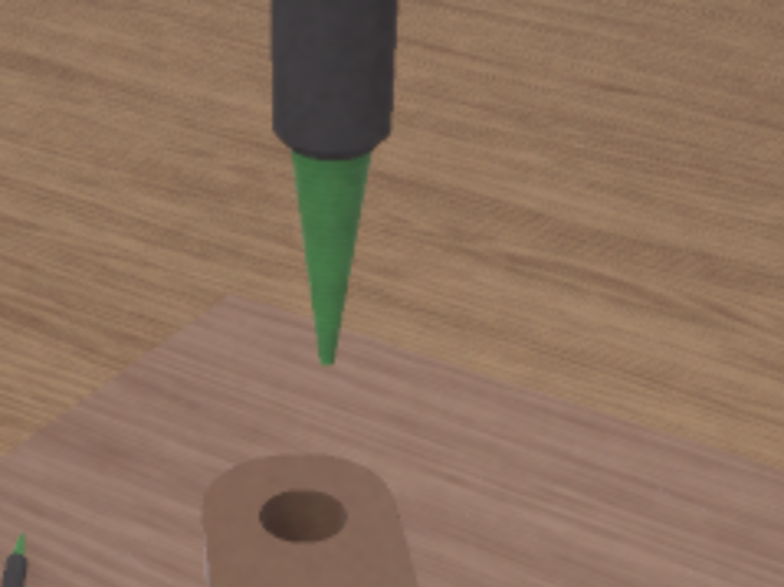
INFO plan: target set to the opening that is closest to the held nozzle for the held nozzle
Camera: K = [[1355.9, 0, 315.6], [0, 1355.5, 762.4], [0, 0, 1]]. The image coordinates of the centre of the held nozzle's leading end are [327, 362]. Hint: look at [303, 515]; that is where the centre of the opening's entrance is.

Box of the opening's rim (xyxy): [259, 489, 347, 543]
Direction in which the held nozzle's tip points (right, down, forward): [-0.01, 0.68, 0.73]
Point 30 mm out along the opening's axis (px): [305, 153]
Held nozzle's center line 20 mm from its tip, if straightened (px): [332, 89]
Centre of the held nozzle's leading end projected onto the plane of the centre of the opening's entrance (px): [324, 510]
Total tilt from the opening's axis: 0°
